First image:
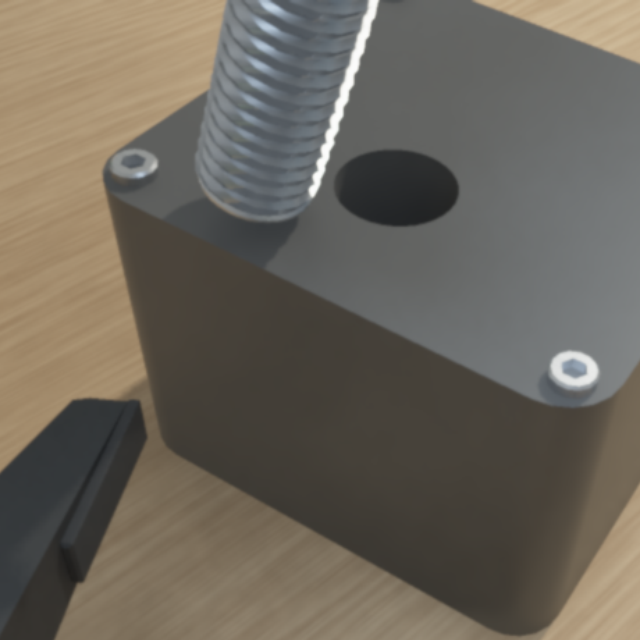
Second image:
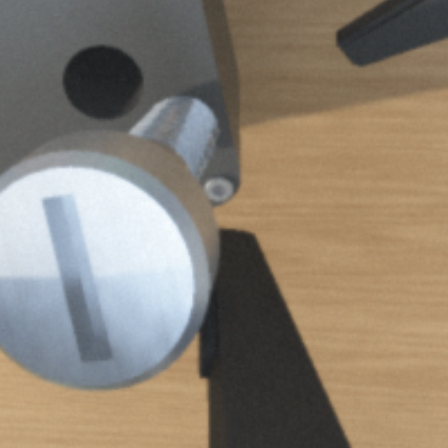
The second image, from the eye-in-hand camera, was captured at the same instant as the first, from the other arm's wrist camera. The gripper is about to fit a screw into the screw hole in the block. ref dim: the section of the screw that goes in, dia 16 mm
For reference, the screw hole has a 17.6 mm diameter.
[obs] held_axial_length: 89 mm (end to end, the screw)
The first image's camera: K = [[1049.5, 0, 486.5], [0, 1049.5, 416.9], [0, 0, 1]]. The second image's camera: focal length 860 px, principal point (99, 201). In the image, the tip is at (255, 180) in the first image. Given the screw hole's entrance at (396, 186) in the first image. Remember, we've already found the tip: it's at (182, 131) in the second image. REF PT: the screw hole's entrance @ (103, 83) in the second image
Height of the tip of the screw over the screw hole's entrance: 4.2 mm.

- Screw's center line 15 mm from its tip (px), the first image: (277, 94)
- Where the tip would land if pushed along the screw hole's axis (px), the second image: (183, 122)

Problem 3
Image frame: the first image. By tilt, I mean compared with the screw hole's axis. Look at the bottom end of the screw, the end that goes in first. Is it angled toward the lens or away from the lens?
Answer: away
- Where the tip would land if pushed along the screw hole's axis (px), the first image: (257, 205)

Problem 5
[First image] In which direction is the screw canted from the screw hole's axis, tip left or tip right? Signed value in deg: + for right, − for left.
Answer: -14.5
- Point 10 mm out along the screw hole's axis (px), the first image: (398, 125)

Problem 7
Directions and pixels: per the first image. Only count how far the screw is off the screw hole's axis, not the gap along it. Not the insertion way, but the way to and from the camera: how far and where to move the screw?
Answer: 4.2 mm farther from the camera

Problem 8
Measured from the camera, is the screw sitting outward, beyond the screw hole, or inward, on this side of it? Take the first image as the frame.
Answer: Inward
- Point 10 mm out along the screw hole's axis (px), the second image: (97, 104)

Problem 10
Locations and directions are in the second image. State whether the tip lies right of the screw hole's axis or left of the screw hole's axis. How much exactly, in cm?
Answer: 1.86 cm right

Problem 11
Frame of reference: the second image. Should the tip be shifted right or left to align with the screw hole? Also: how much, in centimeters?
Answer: 1.86 cm left
